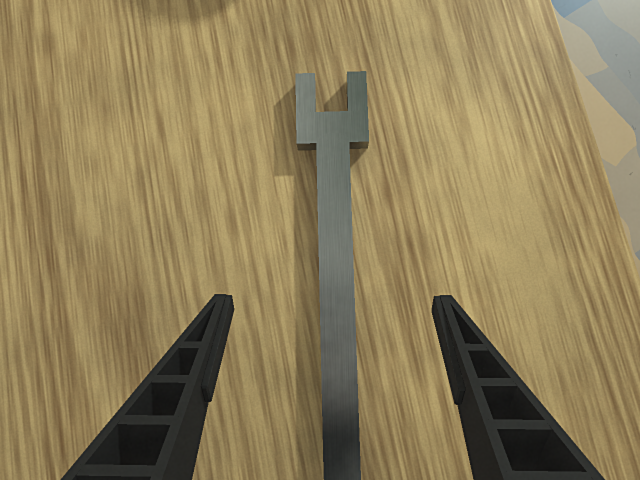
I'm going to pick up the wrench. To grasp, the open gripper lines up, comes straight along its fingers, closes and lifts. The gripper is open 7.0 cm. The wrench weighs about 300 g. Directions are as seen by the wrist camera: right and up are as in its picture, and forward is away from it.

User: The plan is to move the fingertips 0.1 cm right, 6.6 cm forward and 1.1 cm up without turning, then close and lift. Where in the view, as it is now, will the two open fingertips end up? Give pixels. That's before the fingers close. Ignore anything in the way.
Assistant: (259, 261) and (401, 261)

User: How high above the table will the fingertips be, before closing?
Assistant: 0.7 cm

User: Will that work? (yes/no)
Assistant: yes

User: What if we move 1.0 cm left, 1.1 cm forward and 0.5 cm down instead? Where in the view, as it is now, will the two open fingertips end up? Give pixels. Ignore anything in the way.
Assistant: (212, 310) and (398, 311)

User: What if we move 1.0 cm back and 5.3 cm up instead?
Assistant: (227, 145) and (439, 144)
